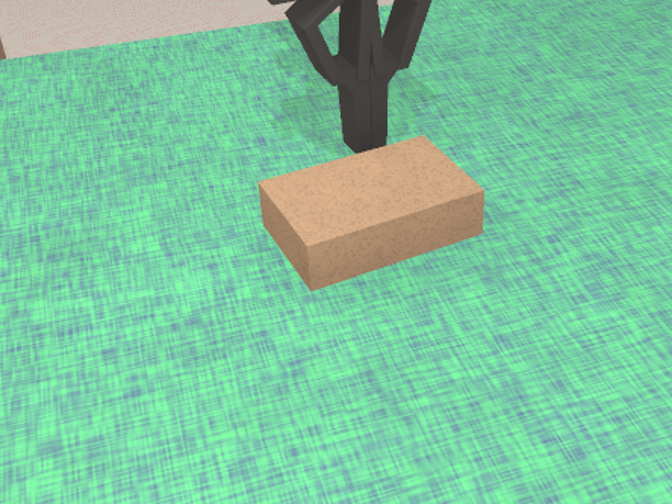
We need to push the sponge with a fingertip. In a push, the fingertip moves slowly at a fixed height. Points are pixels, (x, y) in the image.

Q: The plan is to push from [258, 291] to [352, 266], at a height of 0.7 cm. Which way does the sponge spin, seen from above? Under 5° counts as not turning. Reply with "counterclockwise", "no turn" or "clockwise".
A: counterclockwise
